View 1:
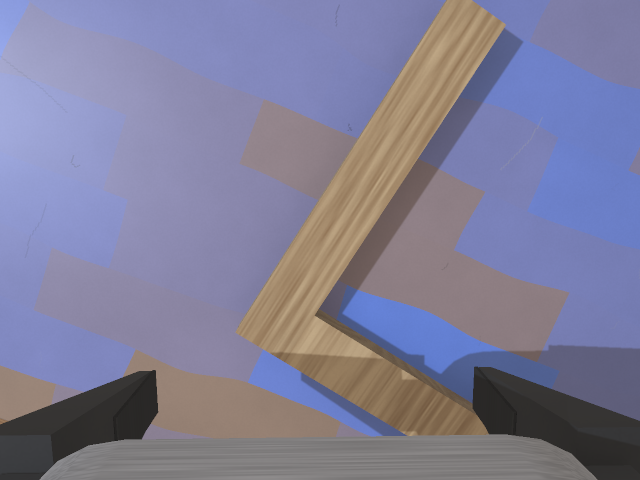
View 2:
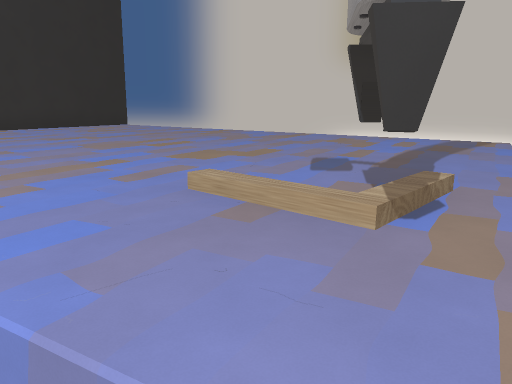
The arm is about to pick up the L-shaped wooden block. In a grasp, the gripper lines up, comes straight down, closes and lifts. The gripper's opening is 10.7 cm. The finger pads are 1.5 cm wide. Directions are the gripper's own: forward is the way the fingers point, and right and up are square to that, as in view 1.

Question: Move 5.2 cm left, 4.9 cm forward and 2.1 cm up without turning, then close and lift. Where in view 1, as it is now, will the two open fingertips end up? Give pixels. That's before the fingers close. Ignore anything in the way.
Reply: [75, 294] and [318, 292]

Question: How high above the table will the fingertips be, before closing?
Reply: 0.8 cm

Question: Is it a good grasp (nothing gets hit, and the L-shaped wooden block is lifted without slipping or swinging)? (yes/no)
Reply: no

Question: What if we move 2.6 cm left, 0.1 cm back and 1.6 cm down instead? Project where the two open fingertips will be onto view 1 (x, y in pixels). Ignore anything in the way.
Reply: [81, 439] and [396, 435]

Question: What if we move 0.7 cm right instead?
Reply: [177, 390] and [492, 387]

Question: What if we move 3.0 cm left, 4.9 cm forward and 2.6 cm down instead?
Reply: [133, 394] and [368, 391]

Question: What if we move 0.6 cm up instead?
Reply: [155, 372] and [473, 369]
